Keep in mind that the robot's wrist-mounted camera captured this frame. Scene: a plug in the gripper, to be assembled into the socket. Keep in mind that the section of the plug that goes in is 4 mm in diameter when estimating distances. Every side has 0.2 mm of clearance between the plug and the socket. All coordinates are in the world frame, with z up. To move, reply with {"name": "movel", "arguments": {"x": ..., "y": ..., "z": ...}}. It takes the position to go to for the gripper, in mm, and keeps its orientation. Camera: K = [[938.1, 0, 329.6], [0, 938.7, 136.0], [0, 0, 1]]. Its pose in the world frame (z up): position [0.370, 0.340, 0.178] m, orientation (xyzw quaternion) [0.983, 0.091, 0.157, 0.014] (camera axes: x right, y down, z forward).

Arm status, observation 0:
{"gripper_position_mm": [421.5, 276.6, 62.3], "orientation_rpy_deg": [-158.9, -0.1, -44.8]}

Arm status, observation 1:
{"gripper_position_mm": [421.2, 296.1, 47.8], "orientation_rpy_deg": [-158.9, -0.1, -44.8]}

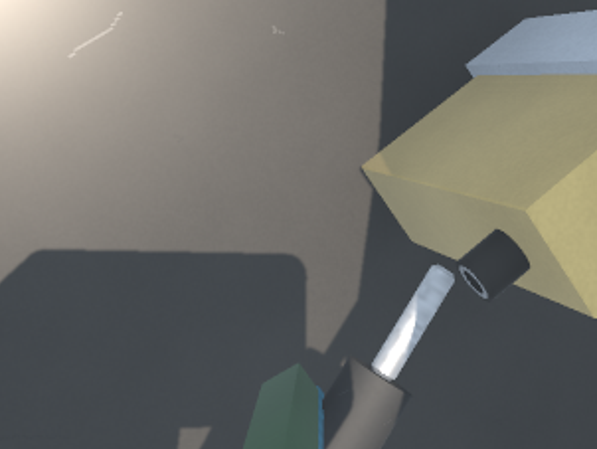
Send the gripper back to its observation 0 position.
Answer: {"name": "movel", "arguments": {"x": 421.5, "y": 276.6, "z": 62.3}}
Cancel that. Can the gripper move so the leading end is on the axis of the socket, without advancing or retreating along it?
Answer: {"name": "movel", "arguments": {"x": 424.1, "y": 293.4, "z": 48.7}}
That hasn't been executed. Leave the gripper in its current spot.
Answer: {"name": "movel", "arguments": {"x": 421.2, "y": 296.1, "z": 47.8}}
